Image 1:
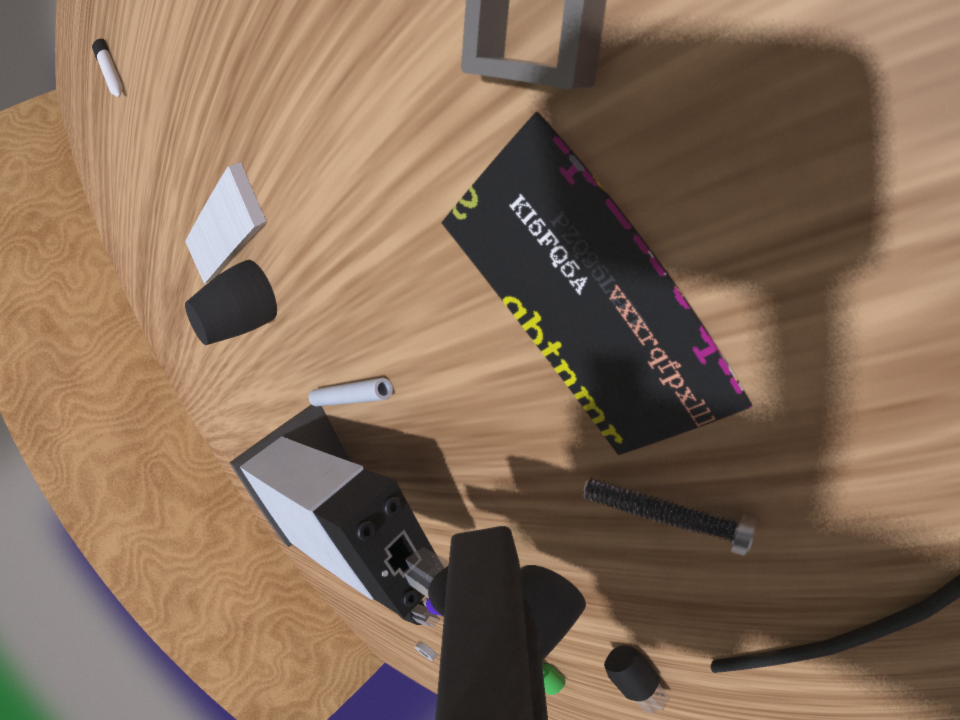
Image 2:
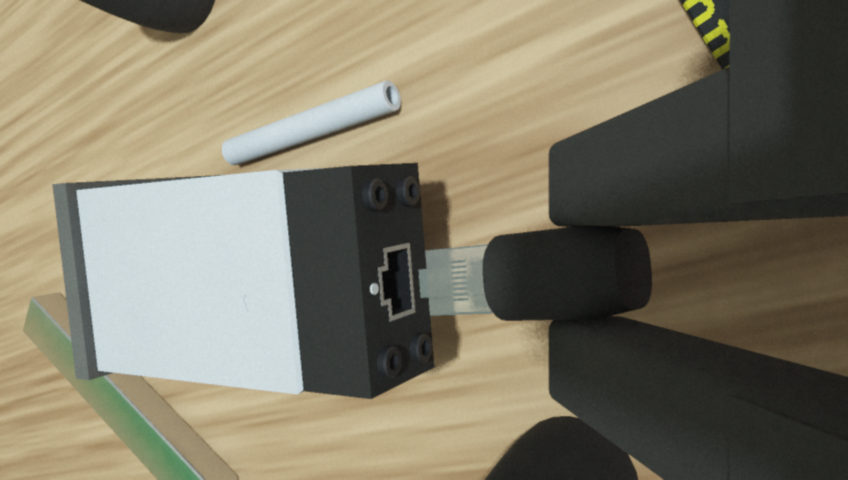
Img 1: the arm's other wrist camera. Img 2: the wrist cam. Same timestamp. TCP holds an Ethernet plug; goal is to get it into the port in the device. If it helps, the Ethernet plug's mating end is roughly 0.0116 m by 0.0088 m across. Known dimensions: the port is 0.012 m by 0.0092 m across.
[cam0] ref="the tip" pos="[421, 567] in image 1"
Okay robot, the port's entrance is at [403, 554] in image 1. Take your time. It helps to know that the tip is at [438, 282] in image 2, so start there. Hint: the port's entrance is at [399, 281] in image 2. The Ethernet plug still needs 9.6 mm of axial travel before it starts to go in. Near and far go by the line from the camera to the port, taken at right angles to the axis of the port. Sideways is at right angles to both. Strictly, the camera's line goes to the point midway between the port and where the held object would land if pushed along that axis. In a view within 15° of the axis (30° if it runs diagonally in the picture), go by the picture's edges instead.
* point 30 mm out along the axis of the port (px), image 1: [477, 588]
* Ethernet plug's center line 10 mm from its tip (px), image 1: [440, 580]
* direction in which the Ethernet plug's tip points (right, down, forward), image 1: [-0.63, 0.00, 0.77]
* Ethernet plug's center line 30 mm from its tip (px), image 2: [586, 272]
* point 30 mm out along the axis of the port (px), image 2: [546, 282]
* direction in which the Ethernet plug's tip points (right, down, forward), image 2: [-0.76, 0.09, 0.65]
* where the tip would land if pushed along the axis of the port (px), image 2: [395, 281]
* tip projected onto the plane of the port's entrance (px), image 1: [400, 557]
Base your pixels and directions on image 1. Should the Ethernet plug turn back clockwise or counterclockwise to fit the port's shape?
counterclockwise
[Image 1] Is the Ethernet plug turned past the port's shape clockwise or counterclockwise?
clockwise
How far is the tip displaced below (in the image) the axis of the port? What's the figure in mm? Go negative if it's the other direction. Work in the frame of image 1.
1.3
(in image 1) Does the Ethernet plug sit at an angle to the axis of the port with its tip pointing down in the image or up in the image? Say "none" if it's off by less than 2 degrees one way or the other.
up
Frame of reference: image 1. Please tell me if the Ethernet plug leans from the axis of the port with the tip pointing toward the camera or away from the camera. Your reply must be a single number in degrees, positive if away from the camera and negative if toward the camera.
7
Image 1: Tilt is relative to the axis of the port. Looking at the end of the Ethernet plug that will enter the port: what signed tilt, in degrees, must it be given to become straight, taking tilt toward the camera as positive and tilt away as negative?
7°
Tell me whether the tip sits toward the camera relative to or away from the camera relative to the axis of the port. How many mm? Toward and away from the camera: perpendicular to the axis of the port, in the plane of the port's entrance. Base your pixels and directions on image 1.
toward, 0.8 mm
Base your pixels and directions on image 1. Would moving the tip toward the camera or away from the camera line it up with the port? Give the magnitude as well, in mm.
away, 0.8 mm
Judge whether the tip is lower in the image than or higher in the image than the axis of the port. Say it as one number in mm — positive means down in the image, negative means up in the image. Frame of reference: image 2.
0.1
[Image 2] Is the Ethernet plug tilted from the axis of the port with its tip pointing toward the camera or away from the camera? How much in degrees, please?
away, 8 degrees
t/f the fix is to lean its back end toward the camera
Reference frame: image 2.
false
